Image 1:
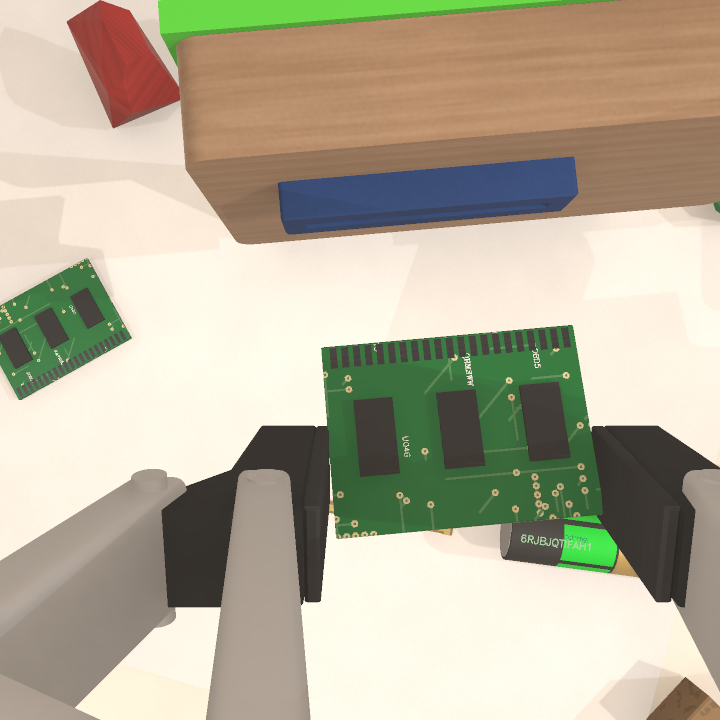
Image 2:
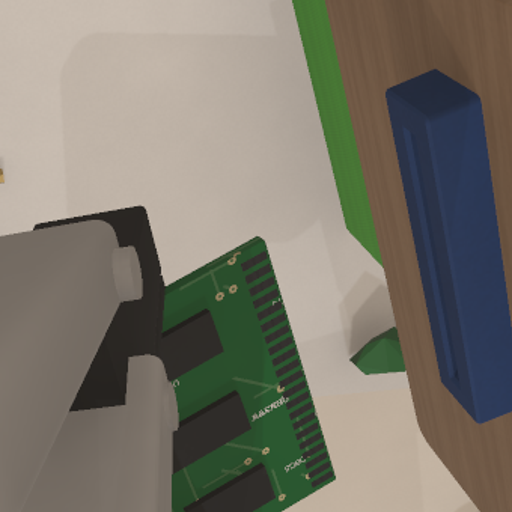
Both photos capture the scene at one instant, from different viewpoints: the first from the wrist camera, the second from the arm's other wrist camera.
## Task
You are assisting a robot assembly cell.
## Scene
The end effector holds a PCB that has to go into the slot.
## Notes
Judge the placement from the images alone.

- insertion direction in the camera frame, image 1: [-0.09, -0.99, 0.06]
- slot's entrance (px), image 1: x=427, y=215
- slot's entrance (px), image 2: x=434, y=269
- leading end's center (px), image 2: x=301, y=367
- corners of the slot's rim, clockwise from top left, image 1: x=308, y=224, x=547, y=203, x=544, y=207, x=309, y=227
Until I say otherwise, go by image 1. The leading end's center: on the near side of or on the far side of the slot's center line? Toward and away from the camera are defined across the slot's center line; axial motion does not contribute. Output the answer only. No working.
near side
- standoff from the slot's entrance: 23.5 mm
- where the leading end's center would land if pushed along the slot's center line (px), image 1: x=433, y=203
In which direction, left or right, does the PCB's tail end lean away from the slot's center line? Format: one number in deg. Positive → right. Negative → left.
+1
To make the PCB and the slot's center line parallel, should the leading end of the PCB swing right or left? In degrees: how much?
right, 1 degree
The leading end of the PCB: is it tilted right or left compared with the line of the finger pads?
left
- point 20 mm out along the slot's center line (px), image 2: x=301, y=323
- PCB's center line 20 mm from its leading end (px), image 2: x=174, y=439
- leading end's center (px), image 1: x=446, y=337
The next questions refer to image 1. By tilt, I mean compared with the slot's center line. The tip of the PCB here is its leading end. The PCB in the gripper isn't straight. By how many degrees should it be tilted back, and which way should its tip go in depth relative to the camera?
11°, tip toward the camera
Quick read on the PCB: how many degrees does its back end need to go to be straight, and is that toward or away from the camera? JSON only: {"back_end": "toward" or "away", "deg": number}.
{"back_end": "away", "deg": 11}
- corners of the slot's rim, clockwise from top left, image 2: x=405, y=131, x=413, y=137, x=458, y=386, x=451, y=378
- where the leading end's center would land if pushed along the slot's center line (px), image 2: x=464, y=300
